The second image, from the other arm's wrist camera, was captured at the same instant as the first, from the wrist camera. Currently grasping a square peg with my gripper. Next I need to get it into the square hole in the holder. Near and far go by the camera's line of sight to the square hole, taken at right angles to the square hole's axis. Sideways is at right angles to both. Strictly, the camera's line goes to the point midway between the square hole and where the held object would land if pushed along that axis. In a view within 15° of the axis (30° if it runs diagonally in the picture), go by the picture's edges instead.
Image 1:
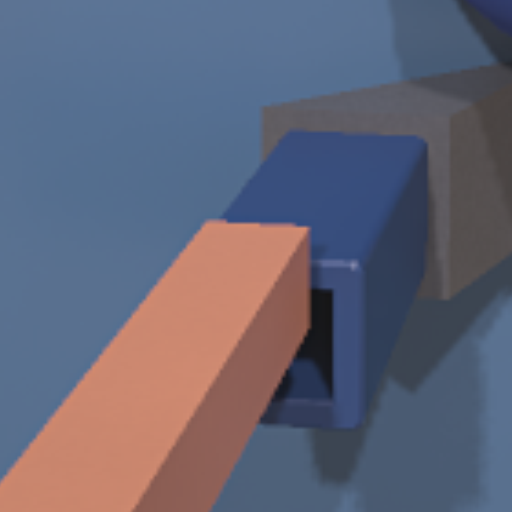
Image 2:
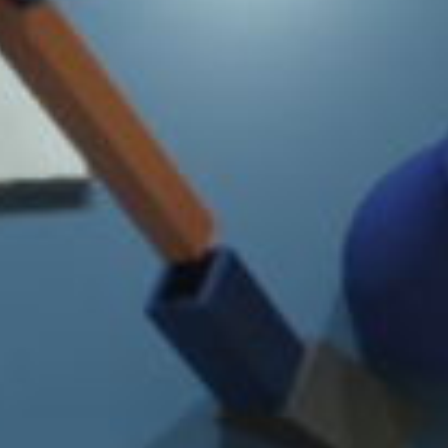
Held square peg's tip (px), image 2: [191, 245]
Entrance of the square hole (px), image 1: [274, 344]
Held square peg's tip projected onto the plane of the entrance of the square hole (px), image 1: [264, 264]
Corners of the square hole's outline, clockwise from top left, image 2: [174, 260], [215, 255], [197, 296], [156, 300]
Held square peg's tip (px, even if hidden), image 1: [260, 271]
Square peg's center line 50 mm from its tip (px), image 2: [40, 47]
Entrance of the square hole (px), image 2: [185, 277]
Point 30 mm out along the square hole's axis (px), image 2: [98, 166]

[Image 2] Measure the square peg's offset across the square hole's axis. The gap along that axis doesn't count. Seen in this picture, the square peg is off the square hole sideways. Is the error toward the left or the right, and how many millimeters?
Toward the right, 4.5 mm
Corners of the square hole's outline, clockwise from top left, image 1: [216, 285], [331, 292], [331, 402], [217, 395]

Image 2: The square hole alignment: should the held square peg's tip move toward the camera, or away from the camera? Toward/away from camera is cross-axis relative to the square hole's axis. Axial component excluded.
Toward

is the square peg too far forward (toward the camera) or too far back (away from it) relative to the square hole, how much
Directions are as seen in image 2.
too far back, 5.2 mm
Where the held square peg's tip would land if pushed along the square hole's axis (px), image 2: [195, 249]
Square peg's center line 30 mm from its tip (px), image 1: [131, 467]

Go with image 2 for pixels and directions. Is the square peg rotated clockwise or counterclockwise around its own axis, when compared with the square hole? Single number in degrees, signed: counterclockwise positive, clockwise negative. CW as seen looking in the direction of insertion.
0

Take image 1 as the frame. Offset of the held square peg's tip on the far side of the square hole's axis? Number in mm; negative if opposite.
-5.6
